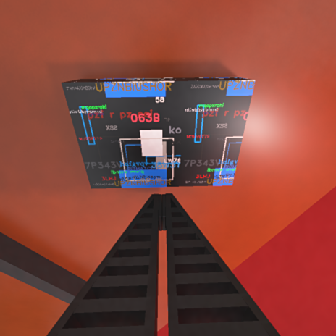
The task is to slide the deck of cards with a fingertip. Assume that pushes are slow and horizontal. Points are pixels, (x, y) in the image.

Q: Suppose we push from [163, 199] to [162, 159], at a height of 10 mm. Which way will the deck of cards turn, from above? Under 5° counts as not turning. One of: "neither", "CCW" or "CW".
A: neither
